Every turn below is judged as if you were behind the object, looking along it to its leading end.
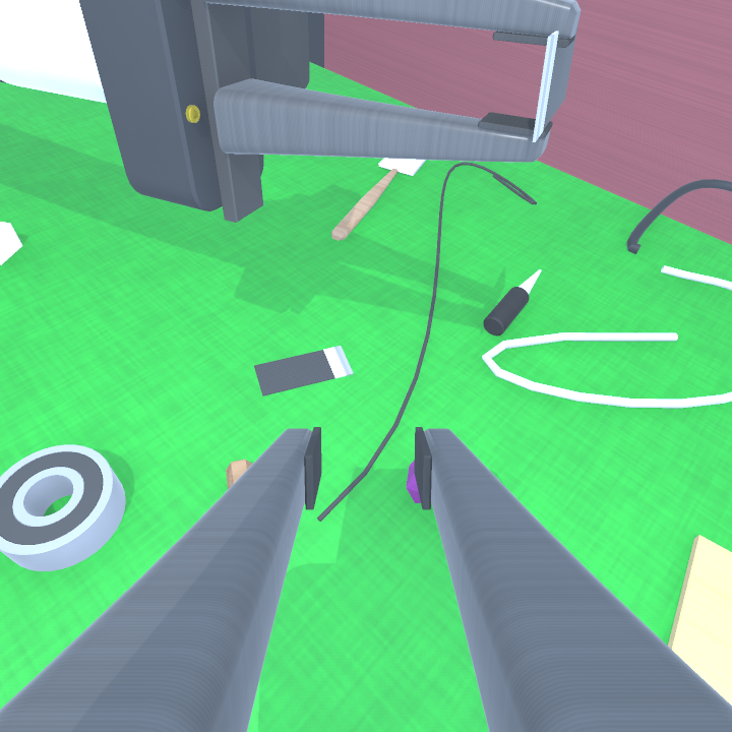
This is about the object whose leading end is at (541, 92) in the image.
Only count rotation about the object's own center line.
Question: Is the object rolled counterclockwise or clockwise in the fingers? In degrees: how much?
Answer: 5° clockwise
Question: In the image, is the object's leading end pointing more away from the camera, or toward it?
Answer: Toward
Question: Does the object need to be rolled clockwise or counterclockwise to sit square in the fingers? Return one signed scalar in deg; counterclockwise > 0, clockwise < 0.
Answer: 5
